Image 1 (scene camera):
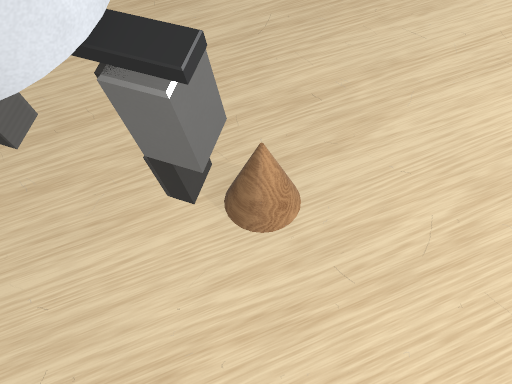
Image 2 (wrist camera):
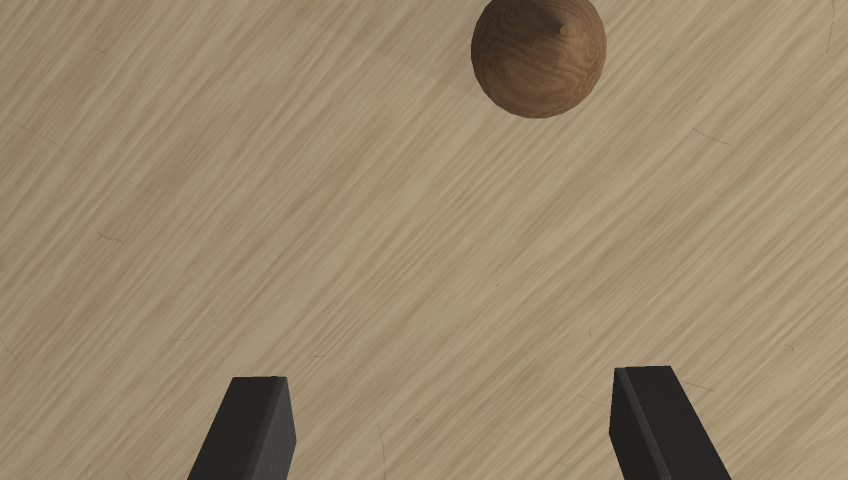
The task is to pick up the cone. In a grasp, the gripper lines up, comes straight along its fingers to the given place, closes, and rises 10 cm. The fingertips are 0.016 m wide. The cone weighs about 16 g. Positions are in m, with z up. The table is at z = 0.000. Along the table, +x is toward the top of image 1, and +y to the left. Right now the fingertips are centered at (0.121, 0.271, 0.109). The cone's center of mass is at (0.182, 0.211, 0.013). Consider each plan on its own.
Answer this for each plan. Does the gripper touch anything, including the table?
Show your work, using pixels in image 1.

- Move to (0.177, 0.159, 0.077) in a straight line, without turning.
Path of the gripper's tip: (99, 153) to (371, 108)
Height above the table: 0.109 m to 0.077 m
Nothing is in the way.
Answer: No.

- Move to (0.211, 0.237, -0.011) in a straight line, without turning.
Path of the gripper's tip: (99, 153) to (222, 176)
Height above the table: 0.109 m to -0.011 m
After 0.101 m, a finger hits the cone at (258, 175).
Answer: Yes.

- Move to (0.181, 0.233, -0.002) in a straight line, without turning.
Path of the gripper's tip: (99, 153) to (226, 204)
Height above the table: 0.109 m to -0.002 m
After 0.112 m, a finger hits the cone at (271, 202).
Answer: Yes.
